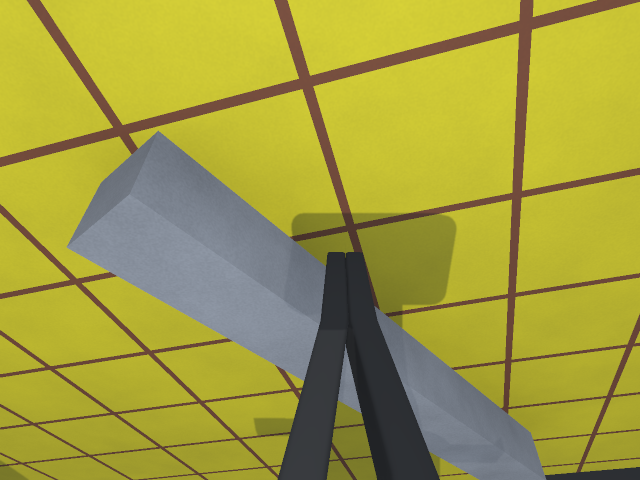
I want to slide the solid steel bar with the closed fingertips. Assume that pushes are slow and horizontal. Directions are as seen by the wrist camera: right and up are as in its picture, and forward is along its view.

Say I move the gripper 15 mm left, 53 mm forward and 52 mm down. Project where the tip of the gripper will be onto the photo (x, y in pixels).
(299, 389)

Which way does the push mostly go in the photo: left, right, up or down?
down

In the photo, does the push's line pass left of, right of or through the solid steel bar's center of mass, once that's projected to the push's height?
Left of it

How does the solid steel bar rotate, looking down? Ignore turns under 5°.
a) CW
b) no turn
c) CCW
c
